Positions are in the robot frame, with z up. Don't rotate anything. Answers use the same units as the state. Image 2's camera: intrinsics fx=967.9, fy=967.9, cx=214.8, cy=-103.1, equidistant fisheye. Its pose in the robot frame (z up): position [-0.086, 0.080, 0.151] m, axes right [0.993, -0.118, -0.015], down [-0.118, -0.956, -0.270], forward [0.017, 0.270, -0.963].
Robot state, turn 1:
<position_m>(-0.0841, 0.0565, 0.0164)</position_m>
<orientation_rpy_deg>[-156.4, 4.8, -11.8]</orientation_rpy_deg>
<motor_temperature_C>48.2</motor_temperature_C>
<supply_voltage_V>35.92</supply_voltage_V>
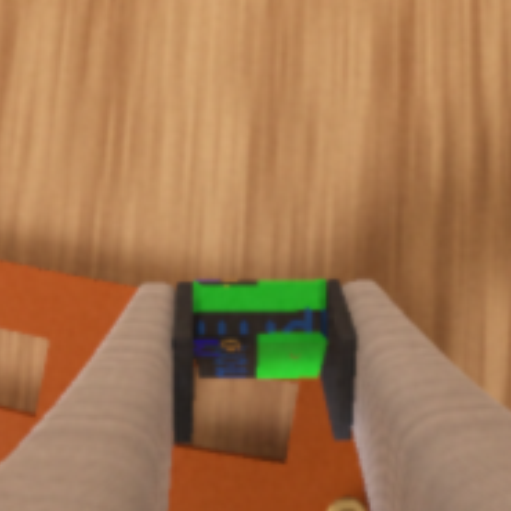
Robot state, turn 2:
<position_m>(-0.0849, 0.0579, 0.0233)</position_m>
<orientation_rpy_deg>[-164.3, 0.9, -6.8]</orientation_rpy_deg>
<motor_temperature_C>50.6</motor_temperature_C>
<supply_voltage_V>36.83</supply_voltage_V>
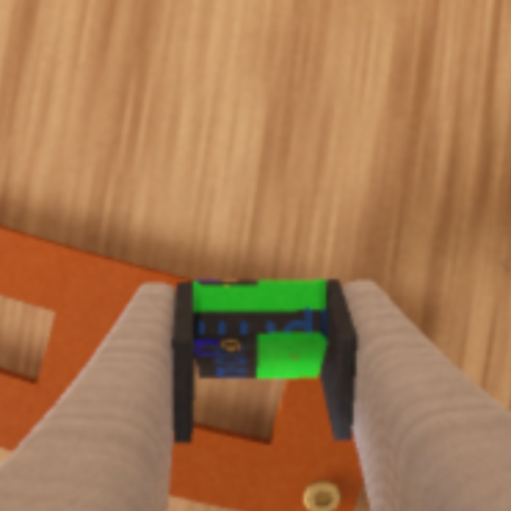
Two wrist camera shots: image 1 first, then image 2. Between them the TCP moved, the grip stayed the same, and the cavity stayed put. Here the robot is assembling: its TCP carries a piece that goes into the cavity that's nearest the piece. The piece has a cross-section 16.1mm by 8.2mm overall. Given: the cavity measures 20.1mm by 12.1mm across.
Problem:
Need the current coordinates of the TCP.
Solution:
(-0.0849, 0.0579, 0.0233)
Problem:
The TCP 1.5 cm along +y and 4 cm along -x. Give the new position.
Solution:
(-0.1249, 0.0729, 0.0233)
